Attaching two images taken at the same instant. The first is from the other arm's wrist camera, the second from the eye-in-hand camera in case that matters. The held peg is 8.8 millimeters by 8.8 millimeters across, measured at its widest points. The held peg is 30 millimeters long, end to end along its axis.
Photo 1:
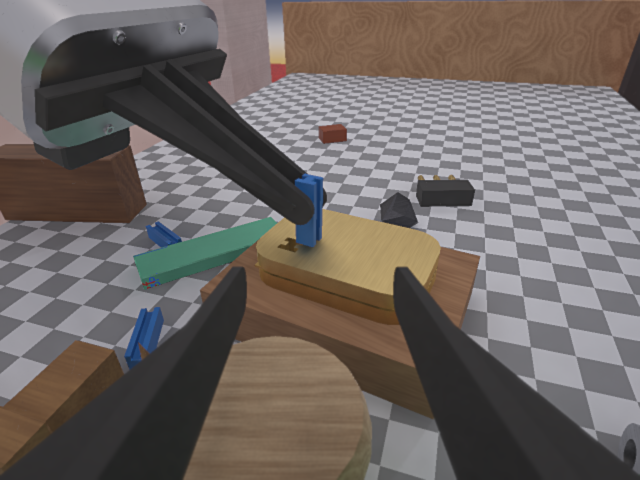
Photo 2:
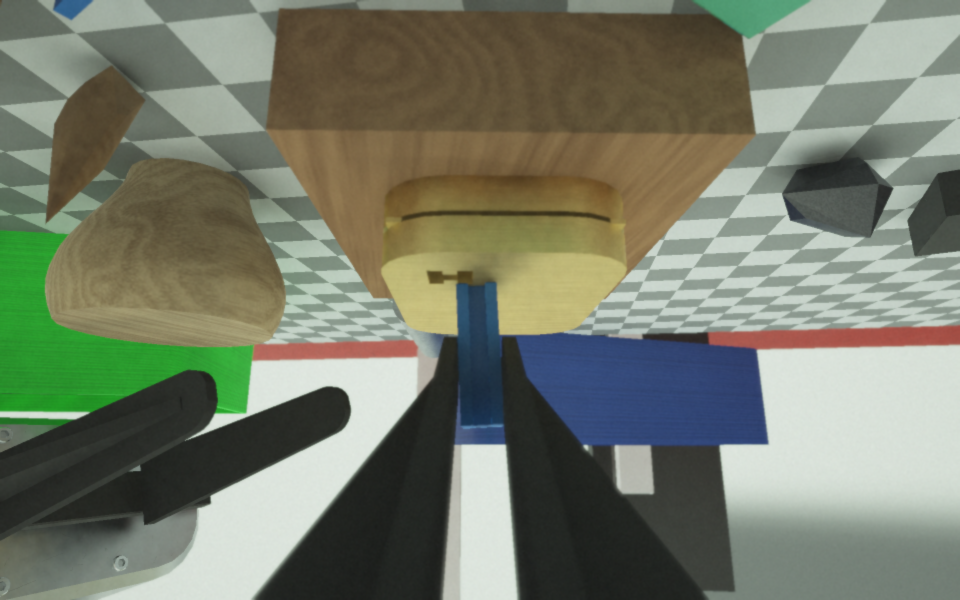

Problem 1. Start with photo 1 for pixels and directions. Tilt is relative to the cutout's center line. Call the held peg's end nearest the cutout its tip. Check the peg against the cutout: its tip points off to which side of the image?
Left

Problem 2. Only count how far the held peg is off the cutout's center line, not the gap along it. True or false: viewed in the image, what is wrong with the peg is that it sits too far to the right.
True

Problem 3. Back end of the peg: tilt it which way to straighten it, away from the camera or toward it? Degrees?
Toward the camera, 2°

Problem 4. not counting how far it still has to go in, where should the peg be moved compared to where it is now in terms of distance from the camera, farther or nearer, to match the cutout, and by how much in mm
nearer, 1.7 mm
